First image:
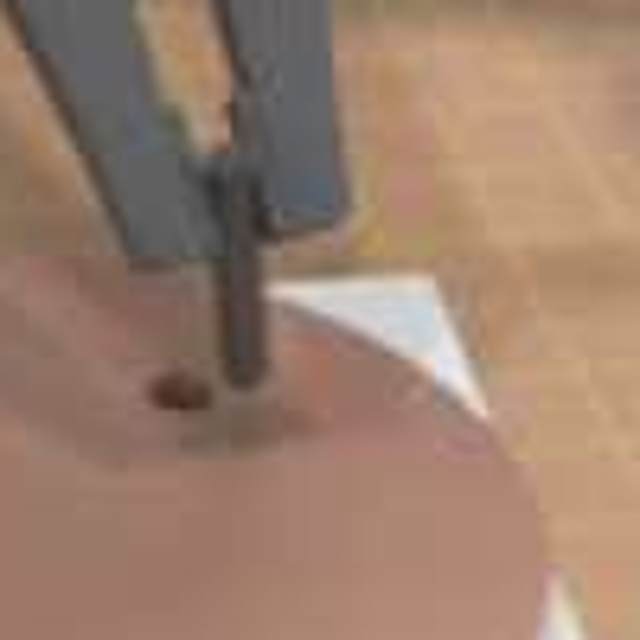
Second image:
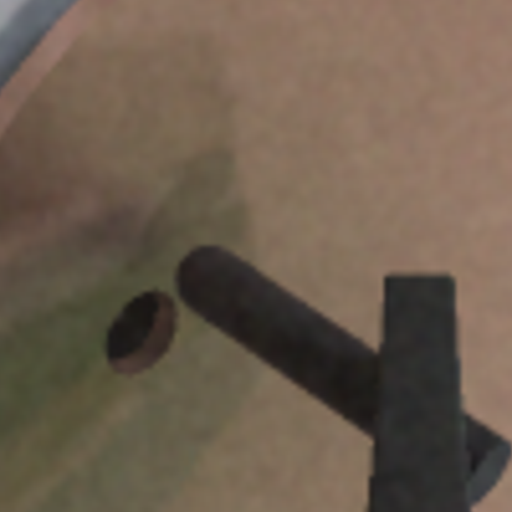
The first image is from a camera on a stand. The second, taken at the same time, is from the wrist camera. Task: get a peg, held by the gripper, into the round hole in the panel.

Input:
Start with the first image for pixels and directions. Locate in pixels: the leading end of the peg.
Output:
[247, 383]
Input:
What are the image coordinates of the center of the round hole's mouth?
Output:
[179, 393]
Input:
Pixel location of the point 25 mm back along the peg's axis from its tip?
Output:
[229, 176]
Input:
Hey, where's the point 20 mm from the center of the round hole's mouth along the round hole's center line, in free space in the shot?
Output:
[193, 217]
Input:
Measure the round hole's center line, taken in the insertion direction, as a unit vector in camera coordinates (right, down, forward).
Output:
[-0.01, 0.78, 0.62]
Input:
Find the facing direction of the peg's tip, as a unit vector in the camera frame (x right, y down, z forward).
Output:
[0.14, 0.72, 0.68]
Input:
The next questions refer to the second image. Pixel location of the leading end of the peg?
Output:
[185, 263]
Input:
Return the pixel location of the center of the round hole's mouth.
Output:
[142, 333]
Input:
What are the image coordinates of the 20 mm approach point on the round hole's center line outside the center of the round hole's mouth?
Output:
[339, 460]
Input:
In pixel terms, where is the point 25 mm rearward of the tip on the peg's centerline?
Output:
[462, 455]
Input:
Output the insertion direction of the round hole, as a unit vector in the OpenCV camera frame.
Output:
[-0.73, -0.46, 0.51]
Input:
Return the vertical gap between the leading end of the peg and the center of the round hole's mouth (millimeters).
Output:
2.4 mm
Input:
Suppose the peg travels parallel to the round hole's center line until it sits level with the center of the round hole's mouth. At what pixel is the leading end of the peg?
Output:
[163, 250]
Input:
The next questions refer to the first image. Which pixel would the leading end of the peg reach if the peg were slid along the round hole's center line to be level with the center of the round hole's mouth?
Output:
[245, 404]
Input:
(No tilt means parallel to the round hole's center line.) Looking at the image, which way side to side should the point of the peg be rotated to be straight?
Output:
Left
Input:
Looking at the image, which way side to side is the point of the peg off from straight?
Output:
Right
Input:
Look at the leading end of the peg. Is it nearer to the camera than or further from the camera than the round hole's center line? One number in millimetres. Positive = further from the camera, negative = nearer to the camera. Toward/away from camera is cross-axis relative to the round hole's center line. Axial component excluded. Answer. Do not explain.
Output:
-0.9
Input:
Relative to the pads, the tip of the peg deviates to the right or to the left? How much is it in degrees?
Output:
Right, 4°
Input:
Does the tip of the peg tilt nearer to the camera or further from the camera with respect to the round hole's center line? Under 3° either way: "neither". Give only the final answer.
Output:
Further
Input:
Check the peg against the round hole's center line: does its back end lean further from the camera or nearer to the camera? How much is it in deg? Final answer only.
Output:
Nearer, 6°
